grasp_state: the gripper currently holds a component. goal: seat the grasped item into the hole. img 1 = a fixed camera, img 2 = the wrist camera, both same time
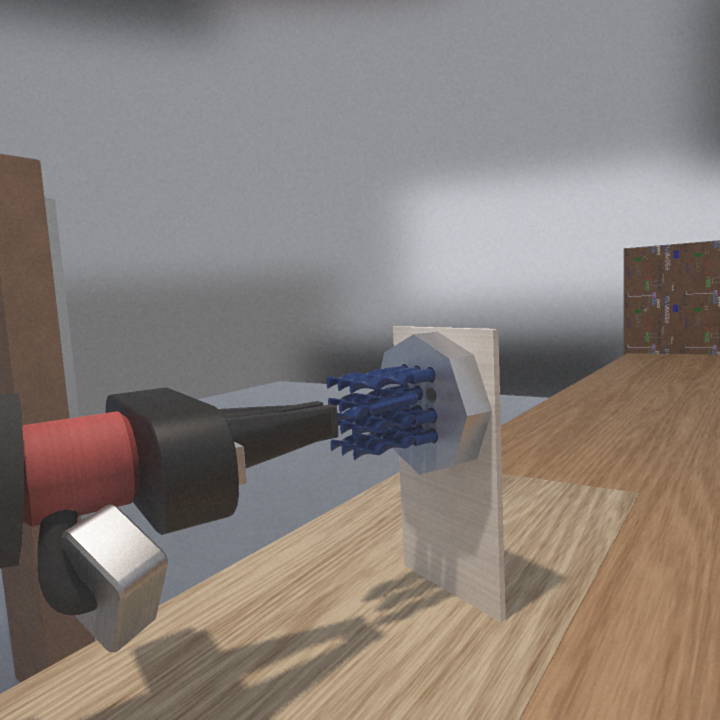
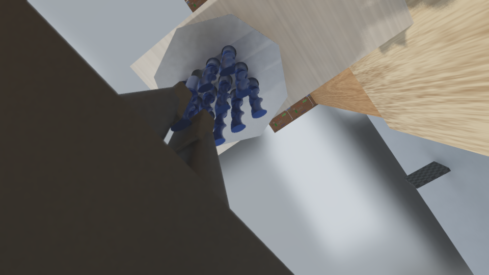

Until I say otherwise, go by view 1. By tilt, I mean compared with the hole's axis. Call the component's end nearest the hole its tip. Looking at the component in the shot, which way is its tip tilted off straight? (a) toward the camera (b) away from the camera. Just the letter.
a
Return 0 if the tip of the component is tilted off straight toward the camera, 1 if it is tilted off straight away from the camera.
0
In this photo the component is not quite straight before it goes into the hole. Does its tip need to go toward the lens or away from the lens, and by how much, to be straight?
Away from the lens, 1.7°
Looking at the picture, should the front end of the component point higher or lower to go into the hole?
lower
